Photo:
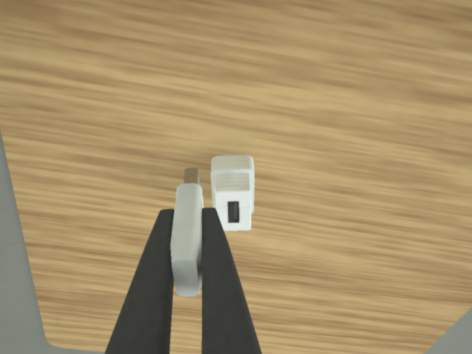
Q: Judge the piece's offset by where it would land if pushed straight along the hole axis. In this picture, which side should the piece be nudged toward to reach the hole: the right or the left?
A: It should be nudged toward the right.

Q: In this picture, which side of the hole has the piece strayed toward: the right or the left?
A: It has strayed toward the left.

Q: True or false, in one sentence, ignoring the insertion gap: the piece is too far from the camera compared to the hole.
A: False, it is not too far from the camera.

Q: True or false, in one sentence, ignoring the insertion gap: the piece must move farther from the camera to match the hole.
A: True, it must move farther from the camera.
